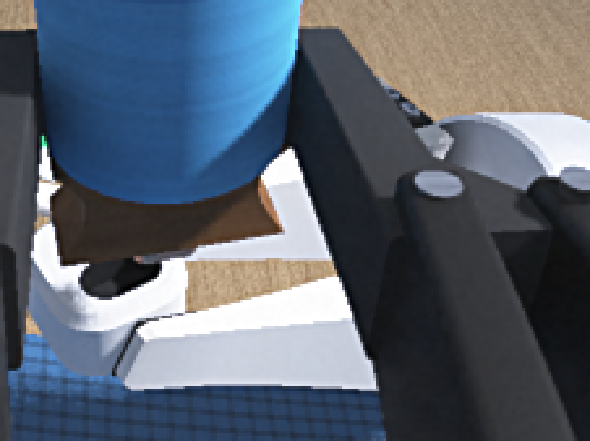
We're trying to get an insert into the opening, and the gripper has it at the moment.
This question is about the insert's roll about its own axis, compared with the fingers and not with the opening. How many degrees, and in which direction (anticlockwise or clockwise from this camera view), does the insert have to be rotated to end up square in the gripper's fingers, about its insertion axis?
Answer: 9°, clockwise
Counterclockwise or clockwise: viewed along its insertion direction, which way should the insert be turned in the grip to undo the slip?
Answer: It should be turned clockwise in the grip.
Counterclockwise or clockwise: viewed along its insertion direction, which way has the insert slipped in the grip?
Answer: It has slipped counterclockwise in the grip.
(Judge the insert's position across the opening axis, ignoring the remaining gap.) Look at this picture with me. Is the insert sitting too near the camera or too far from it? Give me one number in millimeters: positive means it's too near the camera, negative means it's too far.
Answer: +10 mm
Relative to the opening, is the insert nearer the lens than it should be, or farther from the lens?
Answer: Nearer
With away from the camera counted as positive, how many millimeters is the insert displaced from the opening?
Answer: -10 mm
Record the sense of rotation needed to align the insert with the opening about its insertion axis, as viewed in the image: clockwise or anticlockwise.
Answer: anticlockwise
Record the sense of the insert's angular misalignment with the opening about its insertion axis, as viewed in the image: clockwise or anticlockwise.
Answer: clockwise
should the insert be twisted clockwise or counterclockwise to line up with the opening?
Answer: counterclockwise
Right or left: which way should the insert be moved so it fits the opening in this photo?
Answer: left
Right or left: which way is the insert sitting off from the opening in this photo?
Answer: right
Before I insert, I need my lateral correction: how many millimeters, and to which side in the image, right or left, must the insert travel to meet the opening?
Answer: 7 mm, left
